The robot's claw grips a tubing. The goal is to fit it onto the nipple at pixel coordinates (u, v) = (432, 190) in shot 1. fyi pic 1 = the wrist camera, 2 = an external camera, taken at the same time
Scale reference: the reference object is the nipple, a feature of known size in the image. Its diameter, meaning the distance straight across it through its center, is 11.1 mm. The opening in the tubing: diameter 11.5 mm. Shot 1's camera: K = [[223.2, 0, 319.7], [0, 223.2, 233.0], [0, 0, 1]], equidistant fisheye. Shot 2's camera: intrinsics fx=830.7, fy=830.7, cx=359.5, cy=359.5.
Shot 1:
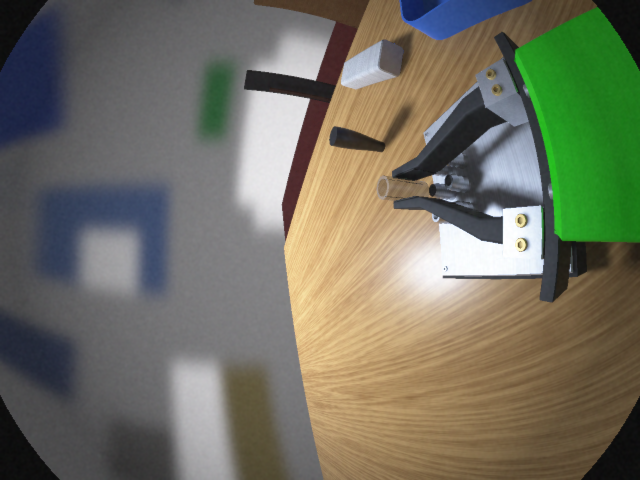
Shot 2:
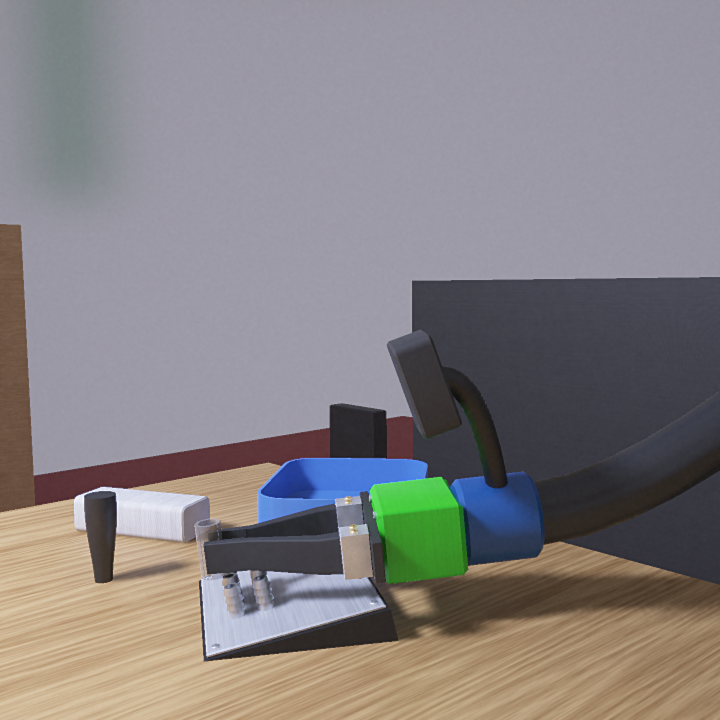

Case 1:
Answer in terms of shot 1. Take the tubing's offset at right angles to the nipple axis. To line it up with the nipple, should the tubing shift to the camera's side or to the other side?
the camera's side

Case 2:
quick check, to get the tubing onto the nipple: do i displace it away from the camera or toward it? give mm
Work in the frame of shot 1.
toward the camera, 8.8 mm

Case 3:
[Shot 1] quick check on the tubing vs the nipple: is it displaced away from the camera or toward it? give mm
away from the camera, 8.8 mm

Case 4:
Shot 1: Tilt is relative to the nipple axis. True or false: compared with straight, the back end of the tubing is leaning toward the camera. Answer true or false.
true

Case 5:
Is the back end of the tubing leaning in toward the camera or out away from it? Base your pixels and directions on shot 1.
toward

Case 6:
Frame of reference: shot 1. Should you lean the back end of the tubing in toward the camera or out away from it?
away

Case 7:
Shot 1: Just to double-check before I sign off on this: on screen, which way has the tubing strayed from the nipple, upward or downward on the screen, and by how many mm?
Downward, 2.2 mm

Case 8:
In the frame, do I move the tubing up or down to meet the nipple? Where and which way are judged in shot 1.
up
